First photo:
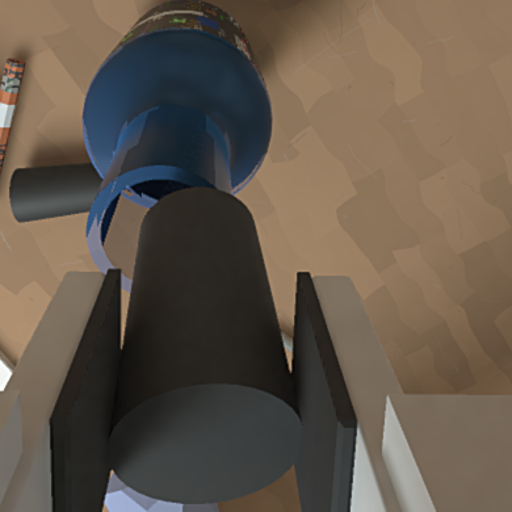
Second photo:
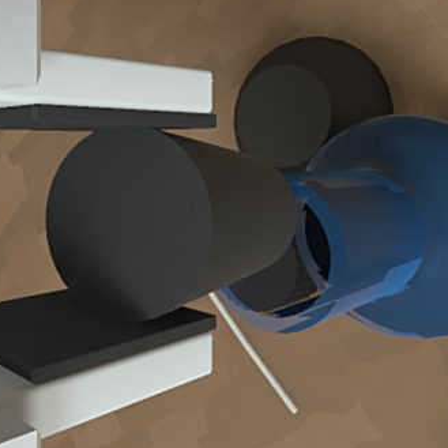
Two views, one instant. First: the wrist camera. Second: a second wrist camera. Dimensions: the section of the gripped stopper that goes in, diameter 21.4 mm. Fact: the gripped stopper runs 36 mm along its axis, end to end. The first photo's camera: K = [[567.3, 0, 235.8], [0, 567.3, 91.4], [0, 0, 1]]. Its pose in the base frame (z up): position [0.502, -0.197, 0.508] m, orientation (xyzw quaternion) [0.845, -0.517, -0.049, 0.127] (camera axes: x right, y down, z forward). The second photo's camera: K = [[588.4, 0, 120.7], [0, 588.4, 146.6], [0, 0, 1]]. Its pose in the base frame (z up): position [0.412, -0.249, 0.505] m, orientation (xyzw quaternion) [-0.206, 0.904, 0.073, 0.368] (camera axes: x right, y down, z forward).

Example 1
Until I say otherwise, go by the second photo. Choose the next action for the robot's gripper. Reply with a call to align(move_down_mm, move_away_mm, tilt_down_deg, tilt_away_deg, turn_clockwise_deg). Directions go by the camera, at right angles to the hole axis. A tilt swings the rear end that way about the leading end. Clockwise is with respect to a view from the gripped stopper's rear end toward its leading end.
align(7.2, -1.4, 0, 12, 0)
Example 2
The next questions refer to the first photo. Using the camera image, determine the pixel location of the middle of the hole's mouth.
(161,234)
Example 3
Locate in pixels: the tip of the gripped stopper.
(198,234)
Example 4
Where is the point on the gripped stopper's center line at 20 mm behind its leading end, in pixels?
(202,330)
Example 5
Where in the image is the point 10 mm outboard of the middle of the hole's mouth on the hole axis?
(156,265)
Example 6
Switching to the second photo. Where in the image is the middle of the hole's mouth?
(268,252)
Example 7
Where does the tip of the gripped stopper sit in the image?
(237,212)
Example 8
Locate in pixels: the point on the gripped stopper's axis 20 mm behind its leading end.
(184,216)
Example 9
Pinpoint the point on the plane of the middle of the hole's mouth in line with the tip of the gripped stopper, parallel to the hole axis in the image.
(253,211)
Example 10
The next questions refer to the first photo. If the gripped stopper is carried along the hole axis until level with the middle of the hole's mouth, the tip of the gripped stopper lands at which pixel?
(198,219)
